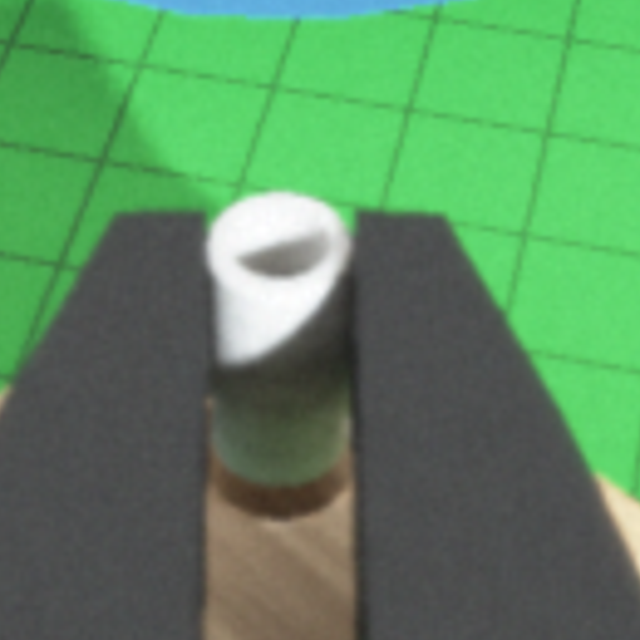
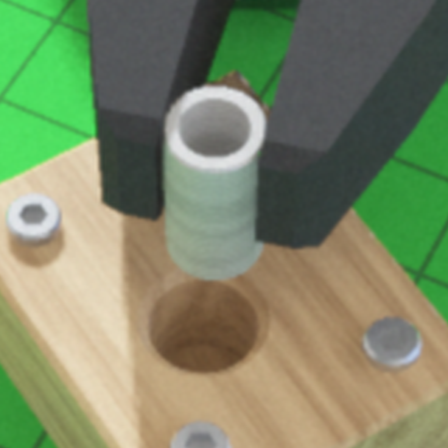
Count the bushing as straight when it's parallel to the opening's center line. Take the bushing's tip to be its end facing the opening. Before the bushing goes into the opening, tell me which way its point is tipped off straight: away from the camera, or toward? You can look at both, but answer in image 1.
Toward

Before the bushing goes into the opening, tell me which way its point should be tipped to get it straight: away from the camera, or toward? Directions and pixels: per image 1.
Away

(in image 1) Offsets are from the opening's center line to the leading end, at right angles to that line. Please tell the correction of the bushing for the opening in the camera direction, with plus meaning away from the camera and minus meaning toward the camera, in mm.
+4 mm
